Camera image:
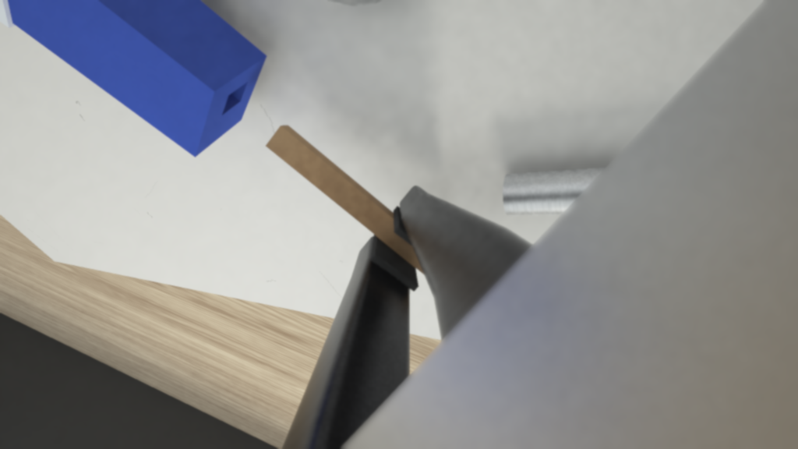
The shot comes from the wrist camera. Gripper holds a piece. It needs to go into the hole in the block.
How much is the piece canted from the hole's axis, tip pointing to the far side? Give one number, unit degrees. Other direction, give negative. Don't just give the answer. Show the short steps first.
If it were straight, the piece would be seen about 81° from end-on
It's seen about 78° from end-on
Its back end leans 81 - 78 = 3° to the near side, so its tip points to the far side
So: 3
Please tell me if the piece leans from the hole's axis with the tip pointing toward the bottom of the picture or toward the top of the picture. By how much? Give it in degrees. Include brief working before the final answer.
Tip at (277, 135)
30 mm back along its center line: (354, 199)
If it were straight, that would be at (355, 197)
The difference has a component of 2.0 px toward the bottom of the picture
At about 3.18 px/mm, that's 2.0 / 3.18 = 0.6 mm
Its back end leans asin(0.6 / 30) = 1° that way, so its tip points toward the top of the picture
So: Up, 1°
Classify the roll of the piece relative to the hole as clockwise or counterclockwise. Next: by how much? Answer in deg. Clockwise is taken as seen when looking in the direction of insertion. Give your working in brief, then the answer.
Across its tip, its midline runs from (269, 145) to (284, 125)
Matched to the hole, that would run from (273, 142) to (280, 127)
So it's rolled about 36° clockwise
So: Clockwise, 36°
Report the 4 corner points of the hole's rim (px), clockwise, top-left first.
(228, 95), (247, 81), (240, 101), (221, 115)
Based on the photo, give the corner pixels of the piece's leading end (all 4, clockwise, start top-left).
(280, 125), (288, 125), (273, 144), (265, 145)
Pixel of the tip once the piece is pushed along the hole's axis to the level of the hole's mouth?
(234, 101)
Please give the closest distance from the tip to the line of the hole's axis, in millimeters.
2.1 mm
